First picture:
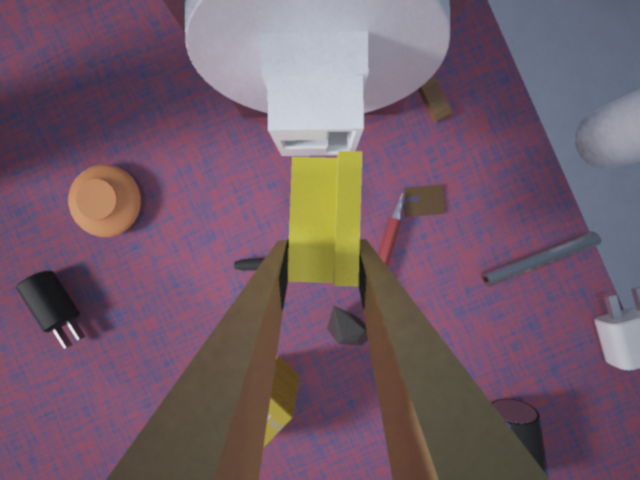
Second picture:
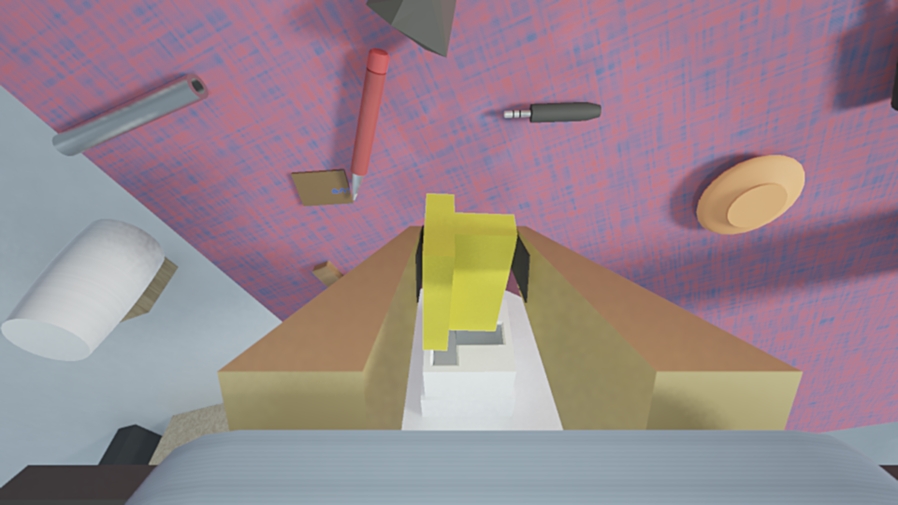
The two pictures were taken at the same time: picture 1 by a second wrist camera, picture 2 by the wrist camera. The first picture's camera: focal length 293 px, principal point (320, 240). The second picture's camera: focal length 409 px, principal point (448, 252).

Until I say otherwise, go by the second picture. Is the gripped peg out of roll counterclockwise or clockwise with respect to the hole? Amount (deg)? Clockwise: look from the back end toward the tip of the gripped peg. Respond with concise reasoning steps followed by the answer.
Across its tip, its midline runs from (424, 318) to (494, 320)
Matched to the hole, that would run from (424, 318) to (494, 320)
So it's rolled about 0°
Answer: 0°

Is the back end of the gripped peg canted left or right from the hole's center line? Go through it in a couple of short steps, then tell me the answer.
Tip at (459, 319)
50 mm back along its center line: (468, 245)
If it were straight, that would be at (461, 240)
The difference has a component of 6.5 px right
At about 2.61 px/mm, that's 6.5 / 2.61 = 2.5 mm
Its back end leans asin(2.5 / 50) = 3° that way, so its tip points left
Answer: right

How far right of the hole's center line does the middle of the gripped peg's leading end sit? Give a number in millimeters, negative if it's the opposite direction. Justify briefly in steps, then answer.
Tip at (459, 319), hole at (467, 333)
Gap along the axis ≈ 8.1 mm
Pushed straight in, it lands at (459, 329)
Its miss has a component of 9.0 px left
Scale that way ≈ 2.08 px/mm
Offset = 9.0 / 2.08 = 4.3 mm
Answer: -4.3

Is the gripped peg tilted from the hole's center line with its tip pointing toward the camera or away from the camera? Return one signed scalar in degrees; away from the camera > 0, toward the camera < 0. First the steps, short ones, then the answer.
If it were straight, the gripped peg would be seen about 37° from end-on
It's seen about 34° from end-on
Its back end leans 37 - 34 = 3° toward the camera, so its tip points away from the camera
Answer: 3
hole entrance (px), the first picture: (316, 144)
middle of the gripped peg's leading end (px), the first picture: (325, 161)
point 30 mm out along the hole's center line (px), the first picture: (317, 204)
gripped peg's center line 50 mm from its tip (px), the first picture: (322, 259)
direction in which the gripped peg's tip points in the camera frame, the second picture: [-0.05, 0.69, 0.72]
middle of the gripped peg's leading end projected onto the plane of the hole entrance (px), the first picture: (325, 145)
